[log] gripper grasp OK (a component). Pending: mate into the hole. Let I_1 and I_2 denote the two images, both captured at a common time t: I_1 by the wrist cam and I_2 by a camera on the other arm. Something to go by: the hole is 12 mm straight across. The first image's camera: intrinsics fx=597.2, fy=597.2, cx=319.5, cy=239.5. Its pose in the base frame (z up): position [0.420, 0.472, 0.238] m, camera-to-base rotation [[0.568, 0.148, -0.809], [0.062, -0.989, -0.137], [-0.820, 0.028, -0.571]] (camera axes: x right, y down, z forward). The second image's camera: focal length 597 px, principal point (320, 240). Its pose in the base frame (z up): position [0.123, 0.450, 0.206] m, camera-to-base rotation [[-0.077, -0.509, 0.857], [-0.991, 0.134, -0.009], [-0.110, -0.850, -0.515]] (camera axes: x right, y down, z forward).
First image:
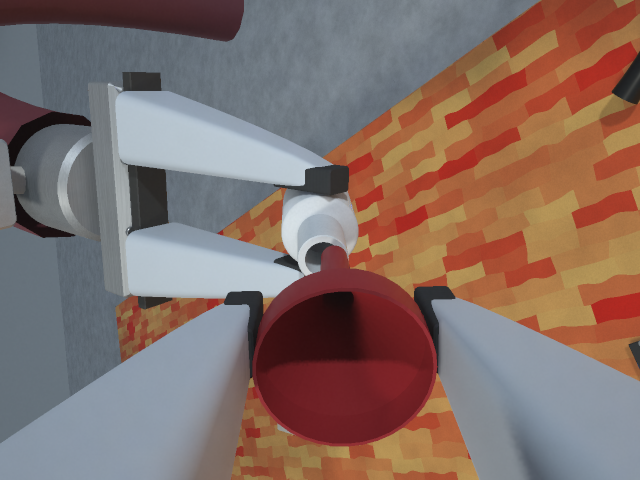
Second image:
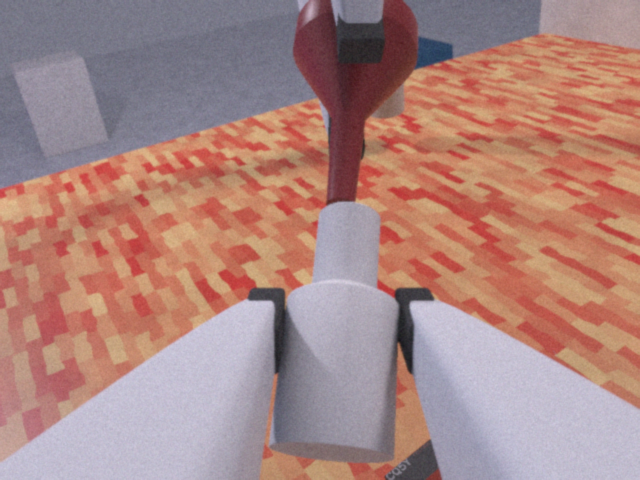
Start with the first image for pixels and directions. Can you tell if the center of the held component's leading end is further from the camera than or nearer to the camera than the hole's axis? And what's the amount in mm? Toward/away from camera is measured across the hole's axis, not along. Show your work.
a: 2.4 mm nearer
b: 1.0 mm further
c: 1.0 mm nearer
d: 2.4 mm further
The first image: leading end at (334, 257), hole at (323, 259)
The second image: leading end at (340, 204), hole at (349, 216)
Let g be the gap along the axis, d the offset away from the first image's camera, and s the offset to the right in the first image
s ≈ 3.5 mm
In the first image it looks -0.2 mm out along the axis: 0.38 g + 0.92 d - 0.02 s = -0.2
In the second image it looks 3.2 mm out along the axis: 0.87 g - 0.08 d - 0.48 s = 3.2
Solving: g = 5.4 mm, d = -2.4 mm
Answer: a

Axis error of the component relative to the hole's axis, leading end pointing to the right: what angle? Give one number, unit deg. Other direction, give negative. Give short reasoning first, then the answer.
Leading end at (334, 257)
50 mm back along its center line: (341, 338)
If it were straight, that would be at (347, 337)
The difference has a component of 5.9 px to the left
At about 4.24 px/mm, that's 5.9 / 4.24 = 1.4 mm
Its tail end leans asin(1.4 / 50) = 2° that way, so its leading end points to the right
Answer: 2

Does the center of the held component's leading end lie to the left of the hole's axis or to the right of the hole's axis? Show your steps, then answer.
Leading end at (334, 257), hole at (323, 259)
Gap along the axis ≈ 5.4 mm
Pushed straight in, it lands at (333, 251)
Its miss has a component of 10.8 px to the right
Scale that way ≈ 3.09 px/mm
Offset = 10.8 / 3.09 = 3.5 mm
Answer: right
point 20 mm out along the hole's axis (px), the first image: (326, 285)
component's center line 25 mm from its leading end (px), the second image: (347, 131)
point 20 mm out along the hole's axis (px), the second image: (354, 156)
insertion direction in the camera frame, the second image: [-0.09, 0.89, -0.45]
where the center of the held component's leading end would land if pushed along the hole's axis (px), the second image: (339, 221)
